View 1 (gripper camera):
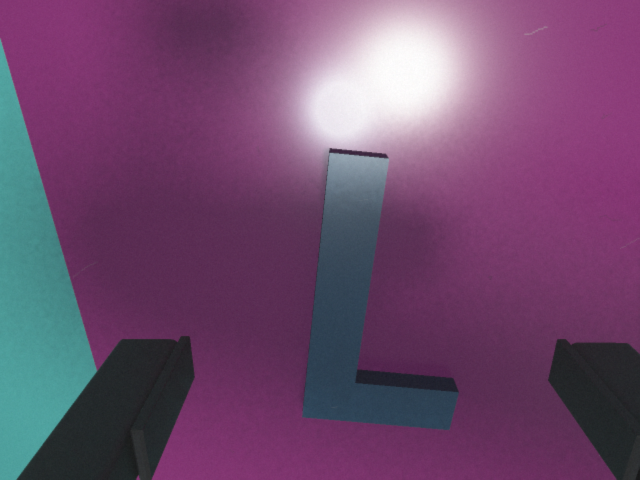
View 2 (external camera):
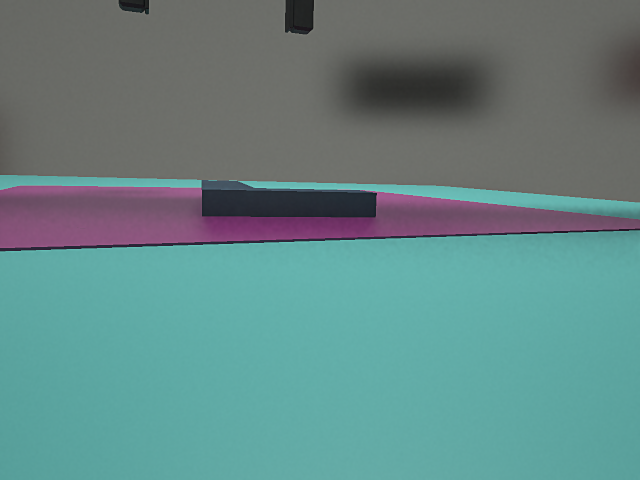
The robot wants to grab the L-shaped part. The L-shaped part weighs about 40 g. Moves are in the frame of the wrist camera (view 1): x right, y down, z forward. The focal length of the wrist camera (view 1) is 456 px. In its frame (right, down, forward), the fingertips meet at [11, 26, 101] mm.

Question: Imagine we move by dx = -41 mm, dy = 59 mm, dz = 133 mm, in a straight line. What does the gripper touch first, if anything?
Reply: The L-shaped part
